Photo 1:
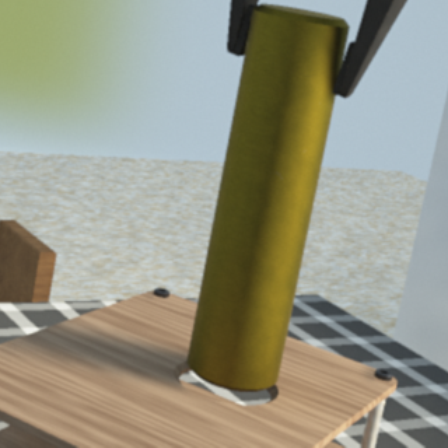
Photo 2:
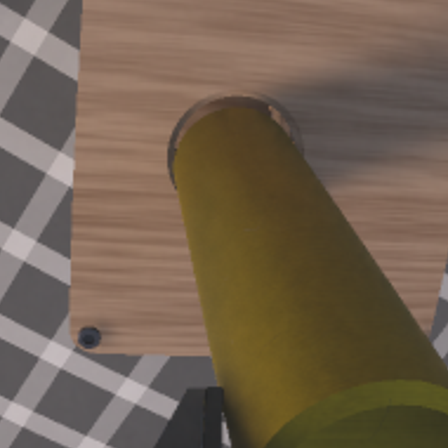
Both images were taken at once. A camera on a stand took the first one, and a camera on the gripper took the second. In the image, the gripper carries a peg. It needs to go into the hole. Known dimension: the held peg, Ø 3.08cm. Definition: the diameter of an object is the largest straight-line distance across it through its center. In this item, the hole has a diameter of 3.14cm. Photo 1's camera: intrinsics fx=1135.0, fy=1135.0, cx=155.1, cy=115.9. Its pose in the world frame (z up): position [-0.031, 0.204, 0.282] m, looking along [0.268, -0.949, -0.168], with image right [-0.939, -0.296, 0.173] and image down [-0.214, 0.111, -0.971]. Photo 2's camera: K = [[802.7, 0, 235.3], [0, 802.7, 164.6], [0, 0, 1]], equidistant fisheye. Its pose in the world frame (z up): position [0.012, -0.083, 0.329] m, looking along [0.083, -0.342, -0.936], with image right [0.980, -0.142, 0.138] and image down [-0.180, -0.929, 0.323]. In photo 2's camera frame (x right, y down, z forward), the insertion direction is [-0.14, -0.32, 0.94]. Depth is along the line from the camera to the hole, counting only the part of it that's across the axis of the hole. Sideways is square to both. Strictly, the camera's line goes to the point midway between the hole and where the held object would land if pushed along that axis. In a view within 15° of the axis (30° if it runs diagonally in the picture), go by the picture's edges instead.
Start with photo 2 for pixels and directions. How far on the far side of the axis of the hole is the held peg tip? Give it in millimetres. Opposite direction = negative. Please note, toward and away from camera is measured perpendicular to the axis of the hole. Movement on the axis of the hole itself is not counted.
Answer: +0.7
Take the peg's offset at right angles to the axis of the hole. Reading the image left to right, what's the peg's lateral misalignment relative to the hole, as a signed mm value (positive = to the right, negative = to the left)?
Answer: -1.2 mm
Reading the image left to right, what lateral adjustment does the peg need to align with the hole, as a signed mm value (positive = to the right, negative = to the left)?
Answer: +1.2 mm
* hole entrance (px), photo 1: [226, 381]
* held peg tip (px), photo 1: [231, 374]
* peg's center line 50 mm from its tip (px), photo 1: [259, 231]
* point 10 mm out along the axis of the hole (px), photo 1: [231, 353]
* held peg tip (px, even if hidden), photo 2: [233, 164]
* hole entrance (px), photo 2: [236, 156]
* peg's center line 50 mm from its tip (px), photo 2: [268, 245]
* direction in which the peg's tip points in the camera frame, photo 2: [-0.14, -0.32, 0.94]
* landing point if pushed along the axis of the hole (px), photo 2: [232, 160]
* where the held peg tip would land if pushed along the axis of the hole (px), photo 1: [229, 381]
